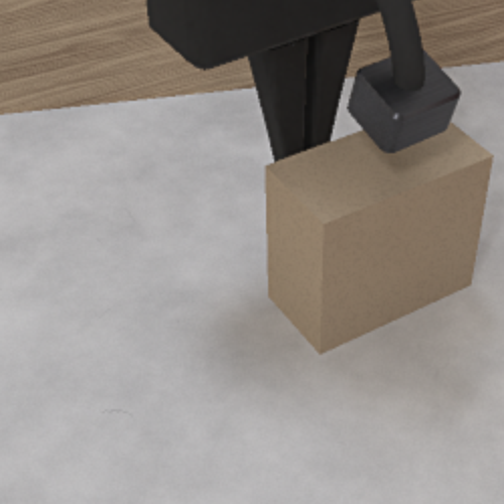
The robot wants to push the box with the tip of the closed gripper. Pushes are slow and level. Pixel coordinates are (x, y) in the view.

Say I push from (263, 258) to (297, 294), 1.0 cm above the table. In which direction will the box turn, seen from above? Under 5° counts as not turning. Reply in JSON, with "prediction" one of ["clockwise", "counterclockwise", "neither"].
{"prediction": "counterclockwise"}
